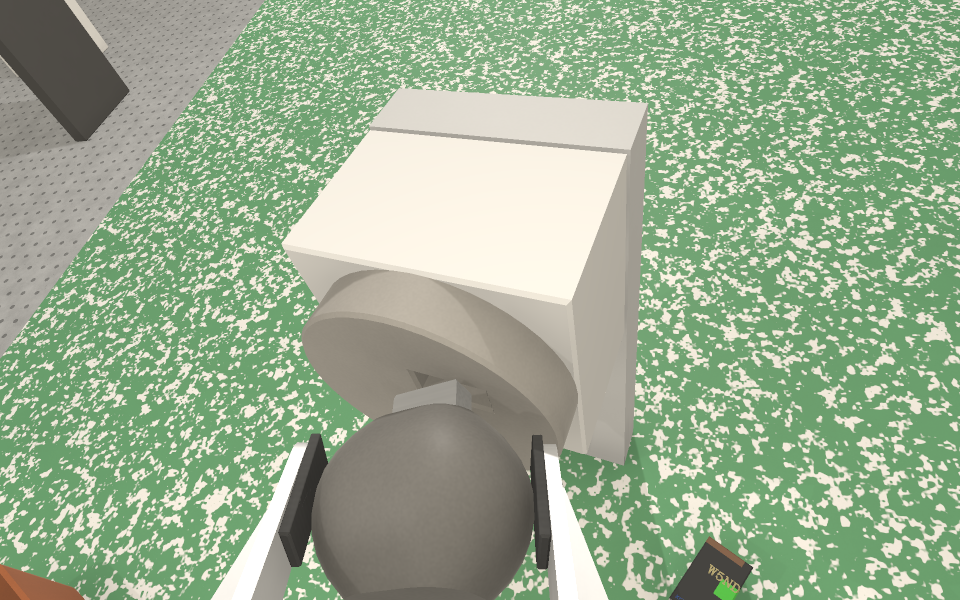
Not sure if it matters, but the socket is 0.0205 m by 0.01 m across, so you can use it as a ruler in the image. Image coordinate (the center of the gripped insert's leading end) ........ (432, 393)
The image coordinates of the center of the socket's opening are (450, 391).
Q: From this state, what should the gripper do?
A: Swing the gripped insert's tail end 19° left and 10° away from the camera, pivoting on its tip. Twist it 17° clockwise, as seen from its tail end. Shift the gripped insert 3.8 mm right and 2.8 mm away from the camera. Then slide it straight in.

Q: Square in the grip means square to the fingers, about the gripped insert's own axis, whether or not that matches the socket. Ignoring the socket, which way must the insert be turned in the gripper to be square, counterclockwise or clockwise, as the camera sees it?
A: It must be turned clockwise in the gripper.

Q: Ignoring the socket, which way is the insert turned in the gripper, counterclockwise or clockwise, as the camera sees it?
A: It's turned counterclockwise in the gripper.
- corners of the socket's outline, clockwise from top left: (410, 371), (483, 391), (490, 410), (420, 391)
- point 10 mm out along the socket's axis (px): (434, 425)
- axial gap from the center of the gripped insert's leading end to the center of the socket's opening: 3.8 mm
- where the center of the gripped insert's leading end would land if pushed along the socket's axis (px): (439, 381)
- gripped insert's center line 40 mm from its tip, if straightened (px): (354, 554)
